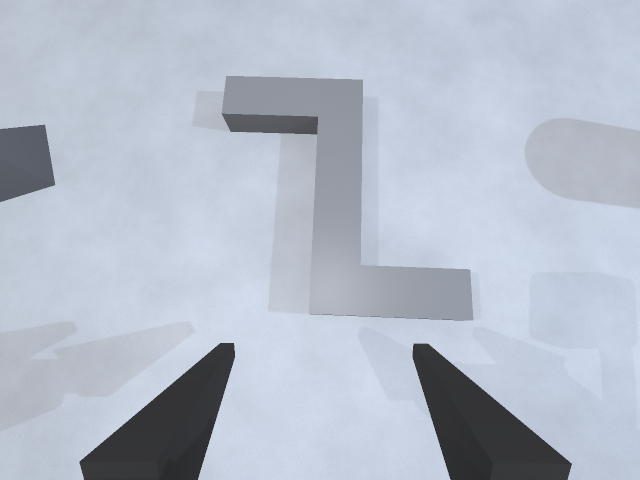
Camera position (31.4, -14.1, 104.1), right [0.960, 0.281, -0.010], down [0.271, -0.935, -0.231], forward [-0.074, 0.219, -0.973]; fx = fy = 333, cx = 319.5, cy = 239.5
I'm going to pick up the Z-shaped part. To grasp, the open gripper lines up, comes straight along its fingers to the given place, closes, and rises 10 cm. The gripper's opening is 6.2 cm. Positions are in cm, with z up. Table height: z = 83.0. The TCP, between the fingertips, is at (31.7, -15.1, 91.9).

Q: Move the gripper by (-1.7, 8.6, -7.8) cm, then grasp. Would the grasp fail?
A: No

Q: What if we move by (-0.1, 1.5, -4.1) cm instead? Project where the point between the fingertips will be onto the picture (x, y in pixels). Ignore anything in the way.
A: (330, 309)

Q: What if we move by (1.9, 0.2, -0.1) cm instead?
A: (378, 358)

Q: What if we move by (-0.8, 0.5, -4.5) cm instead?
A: (311, 325)

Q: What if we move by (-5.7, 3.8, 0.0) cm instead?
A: (208, 205)
